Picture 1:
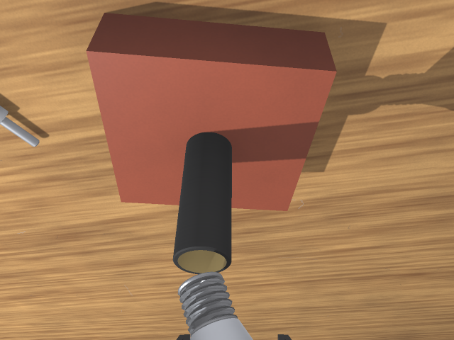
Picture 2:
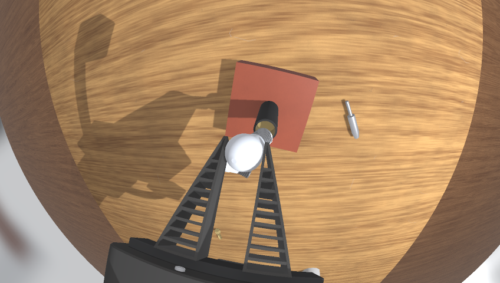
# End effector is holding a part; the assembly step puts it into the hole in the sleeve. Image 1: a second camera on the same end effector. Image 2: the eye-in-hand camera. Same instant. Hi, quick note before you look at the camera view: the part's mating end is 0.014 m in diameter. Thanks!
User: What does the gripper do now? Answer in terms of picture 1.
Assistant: Tilt the part's rear end 20.1° to the left, pivoting on its leading end. Move the part 1.6 mm away from the viewer. Then push it straight in.
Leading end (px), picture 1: (200, 283)
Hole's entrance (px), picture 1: (202, 262)
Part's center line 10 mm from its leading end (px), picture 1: (210, 316)
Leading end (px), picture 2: (264, 136)
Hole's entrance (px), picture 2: (265, 130)
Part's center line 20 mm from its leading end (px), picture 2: (251, 147)
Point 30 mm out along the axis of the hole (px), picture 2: (261, 150)
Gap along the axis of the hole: 7.5 mm
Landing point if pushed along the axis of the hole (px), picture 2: (265, 132)
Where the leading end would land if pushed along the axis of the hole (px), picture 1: (201, 259)
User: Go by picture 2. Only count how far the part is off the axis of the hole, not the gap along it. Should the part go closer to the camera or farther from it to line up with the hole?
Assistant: Closer
